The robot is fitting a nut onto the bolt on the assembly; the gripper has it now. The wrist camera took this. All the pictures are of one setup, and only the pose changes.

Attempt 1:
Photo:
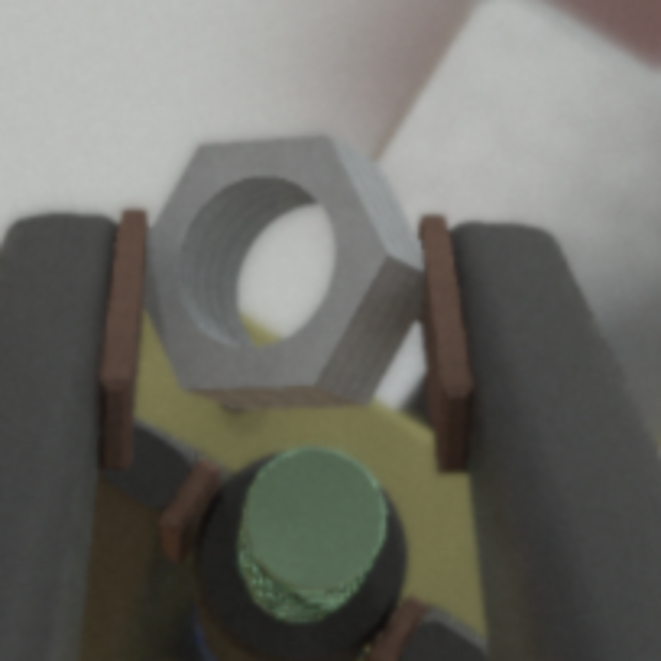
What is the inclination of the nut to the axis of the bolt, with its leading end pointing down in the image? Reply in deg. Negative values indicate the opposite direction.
1

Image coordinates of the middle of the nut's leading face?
(313, 287)

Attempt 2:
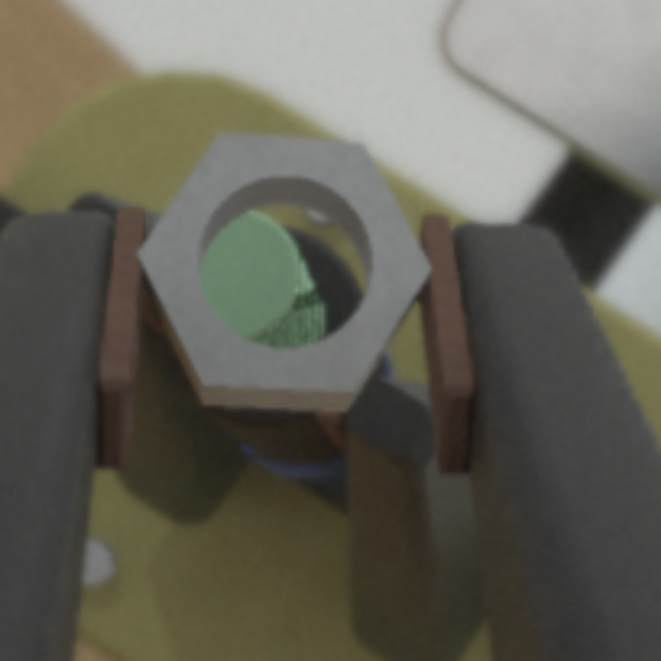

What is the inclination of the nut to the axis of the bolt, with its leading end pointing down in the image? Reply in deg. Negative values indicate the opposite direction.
3

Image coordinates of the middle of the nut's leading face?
(281, 287)
